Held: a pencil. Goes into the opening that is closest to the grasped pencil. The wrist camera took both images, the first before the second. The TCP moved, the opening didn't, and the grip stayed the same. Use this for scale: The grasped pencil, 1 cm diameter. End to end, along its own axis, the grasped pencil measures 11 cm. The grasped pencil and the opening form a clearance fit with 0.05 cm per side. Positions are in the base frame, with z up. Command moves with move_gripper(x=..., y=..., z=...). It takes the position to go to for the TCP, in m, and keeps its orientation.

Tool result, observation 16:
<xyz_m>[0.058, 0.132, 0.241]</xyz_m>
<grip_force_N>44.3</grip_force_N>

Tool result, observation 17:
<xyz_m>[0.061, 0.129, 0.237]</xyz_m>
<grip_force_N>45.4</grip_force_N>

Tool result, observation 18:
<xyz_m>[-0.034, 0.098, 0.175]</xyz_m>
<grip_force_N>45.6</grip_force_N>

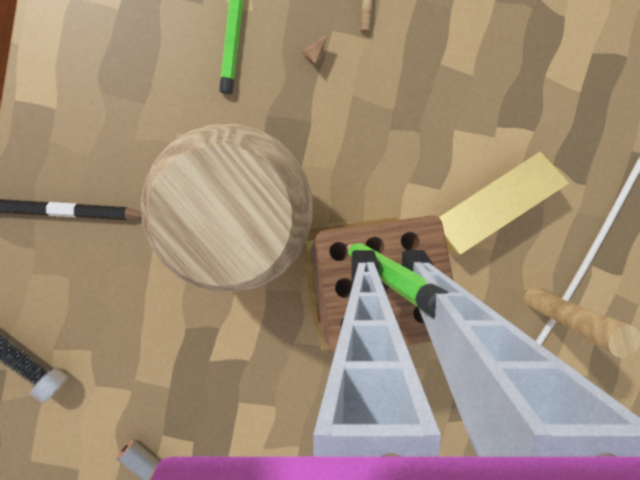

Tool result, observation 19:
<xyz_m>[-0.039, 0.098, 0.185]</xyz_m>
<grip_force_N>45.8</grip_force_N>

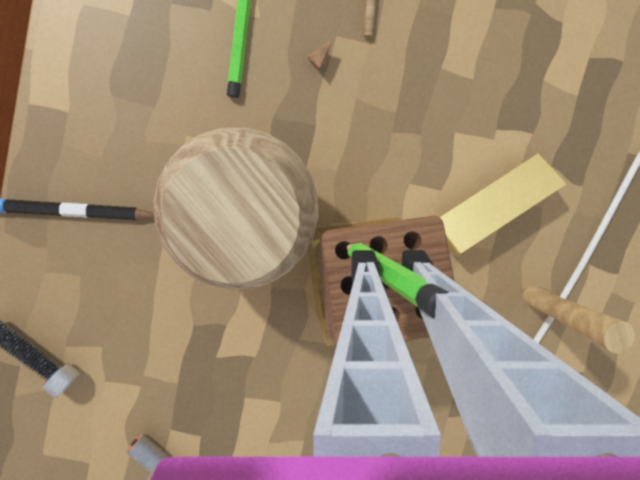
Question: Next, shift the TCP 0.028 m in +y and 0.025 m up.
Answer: move_gripper(x=-0.039, y=0.126, z=0.210)
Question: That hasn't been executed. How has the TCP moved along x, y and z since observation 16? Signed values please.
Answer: [-0.097, -0.034, -0.056]
